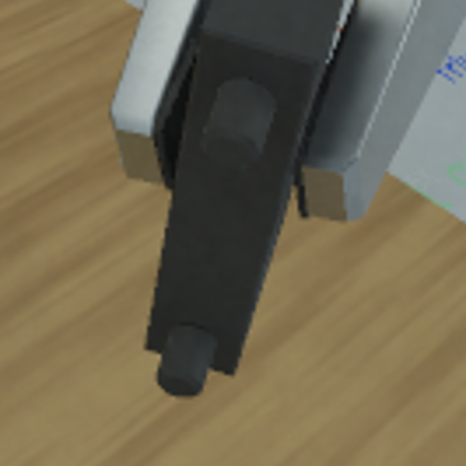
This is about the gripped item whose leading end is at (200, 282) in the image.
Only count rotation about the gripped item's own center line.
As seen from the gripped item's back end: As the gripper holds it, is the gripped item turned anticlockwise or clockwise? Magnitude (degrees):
Anticlockwise, 14 degrees

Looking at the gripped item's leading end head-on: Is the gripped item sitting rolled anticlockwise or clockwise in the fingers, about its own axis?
Clockwise

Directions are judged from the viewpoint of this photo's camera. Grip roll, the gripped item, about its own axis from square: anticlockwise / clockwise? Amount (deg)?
Clockwise, 14 degrees

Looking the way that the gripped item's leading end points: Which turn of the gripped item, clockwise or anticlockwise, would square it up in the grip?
Clockwise
